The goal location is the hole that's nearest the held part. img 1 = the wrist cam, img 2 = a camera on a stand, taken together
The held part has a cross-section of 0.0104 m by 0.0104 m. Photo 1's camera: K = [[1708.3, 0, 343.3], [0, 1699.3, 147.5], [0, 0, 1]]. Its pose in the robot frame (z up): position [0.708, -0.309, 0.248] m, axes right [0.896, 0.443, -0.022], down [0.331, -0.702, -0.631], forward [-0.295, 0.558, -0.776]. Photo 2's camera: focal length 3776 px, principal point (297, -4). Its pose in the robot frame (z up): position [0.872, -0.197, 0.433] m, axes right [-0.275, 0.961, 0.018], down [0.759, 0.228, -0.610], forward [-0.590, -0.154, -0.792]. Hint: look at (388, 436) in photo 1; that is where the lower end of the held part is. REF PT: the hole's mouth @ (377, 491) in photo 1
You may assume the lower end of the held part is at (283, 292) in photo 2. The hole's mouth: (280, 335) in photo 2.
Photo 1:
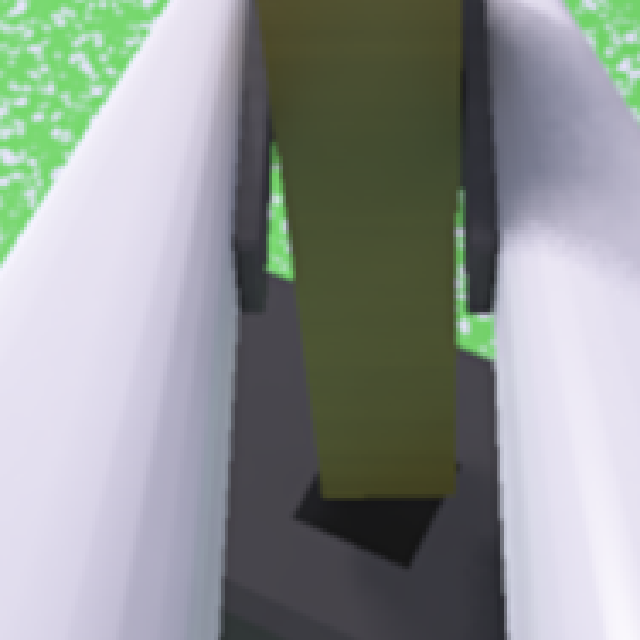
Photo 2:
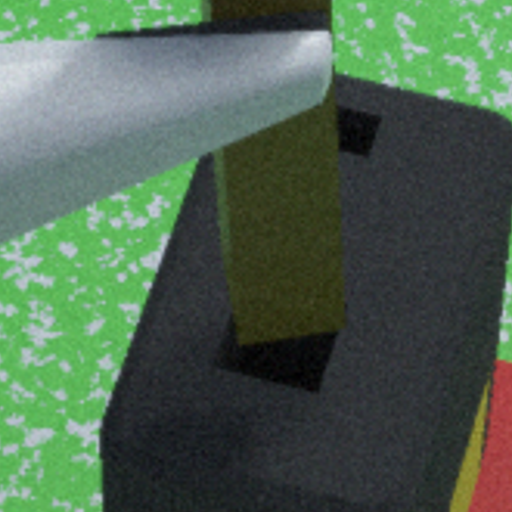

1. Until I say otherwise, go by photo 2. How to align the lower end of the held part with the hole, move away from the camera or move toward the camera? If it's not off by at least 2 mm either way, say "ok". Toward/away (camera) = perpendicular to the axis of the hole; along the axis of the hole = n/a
ok

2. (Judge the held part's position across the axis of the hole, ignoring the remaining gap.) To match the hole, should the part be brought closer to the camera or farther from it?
Farther

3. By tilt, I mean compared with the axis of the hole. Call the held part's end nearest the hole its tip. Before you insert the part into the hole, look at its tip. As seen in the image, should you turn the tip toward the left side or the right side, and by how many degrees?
The left side, 3 degrees
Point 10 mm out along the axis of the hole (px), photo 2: (281, 279)
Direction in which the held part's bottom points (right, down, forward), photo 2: [0.03, 0.62, 0.78]
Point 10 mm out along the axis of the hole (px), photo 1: (376, 431)
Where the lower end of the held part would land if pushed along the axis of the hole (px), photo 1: (388, 490)

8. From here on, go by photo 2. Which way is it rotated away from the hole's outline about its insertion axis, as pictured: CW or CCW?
CCW

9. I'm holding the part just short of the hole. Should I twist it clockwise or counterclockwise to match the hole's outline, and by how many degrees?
Clockwise, 26 degrees.
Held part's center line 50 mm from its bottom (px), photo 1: (365, 37)
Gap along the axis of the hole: 9.1 mm
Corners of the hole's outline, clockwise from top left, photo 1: (348, 416), (462, 464), (408, 570), (291, 518)
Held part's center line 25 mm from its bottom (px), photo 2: (273, 139)
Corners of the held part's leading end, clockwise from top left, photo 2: (222, 257), (327, 241), (345, 328), (239, 345)

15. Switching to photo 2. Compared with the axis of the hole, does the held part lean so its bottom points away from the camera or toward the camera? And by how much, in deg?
Toward, 1 deg
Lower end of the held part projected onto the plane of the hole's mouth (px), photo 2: (282, 343)
